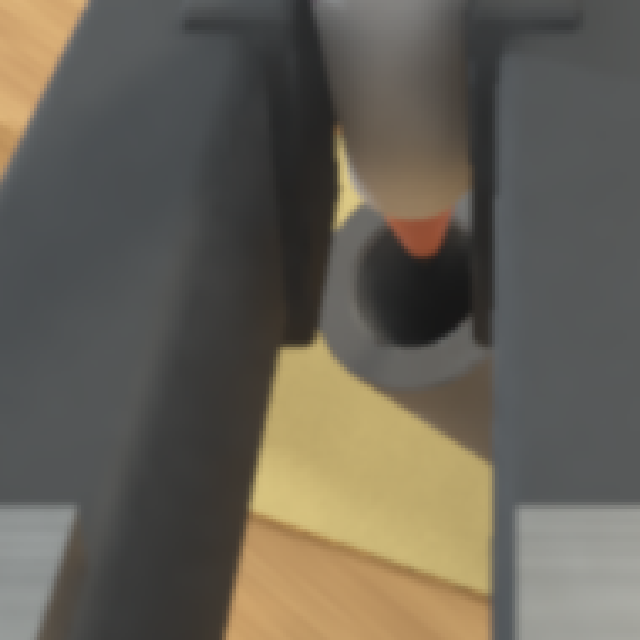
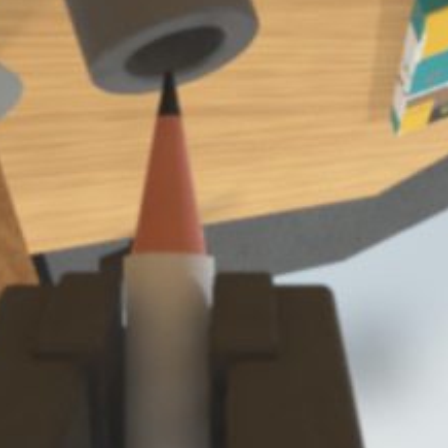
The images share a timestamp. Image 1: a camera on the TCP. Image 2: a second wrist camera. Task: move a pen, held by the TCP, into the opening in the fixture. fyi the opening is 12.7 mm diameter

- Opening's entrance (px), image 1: (416, 279)
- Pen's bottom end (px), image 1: (425, 263)
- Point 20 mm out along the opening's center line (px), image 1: (326, 203)
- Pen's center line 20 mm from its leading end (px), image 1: (413, 169)
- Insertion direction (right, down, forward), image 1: [0.32, 0.43, 0.84]
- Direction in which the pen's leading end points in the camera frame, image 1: [0.00, 0.49, 0.87]
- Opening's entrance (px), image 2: (176, 56)
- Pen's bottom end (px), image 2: (169, 72)
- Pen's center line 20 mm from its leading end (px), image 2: (169, 242)
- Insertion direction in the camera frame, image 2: [-0.32, -0.95, 0.05]
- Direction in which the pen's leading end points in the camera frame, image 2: [0.00, -1.00, 0.01]
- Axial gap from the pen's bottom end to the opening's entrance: 1.2 mm
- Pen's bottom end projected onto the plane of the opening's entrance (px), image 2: (166, 62)
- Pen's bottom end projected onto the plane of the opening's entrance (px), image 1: (430, 267)

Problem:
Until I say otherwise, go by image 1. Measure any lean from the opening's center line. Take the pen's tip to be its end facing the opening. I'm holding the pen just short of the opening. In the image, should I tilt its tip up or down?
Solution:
Up

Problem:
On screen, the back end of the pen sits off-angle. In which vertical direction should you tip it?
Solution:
Down

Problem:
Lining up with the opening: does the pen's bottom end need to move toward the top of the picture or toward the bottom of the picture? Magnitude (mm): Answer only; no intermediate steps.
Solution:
1.1 mm down

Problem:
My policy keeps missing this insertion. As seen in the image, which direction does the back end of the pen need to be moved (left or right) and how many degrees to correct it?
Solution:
Left, 18.4 degrees
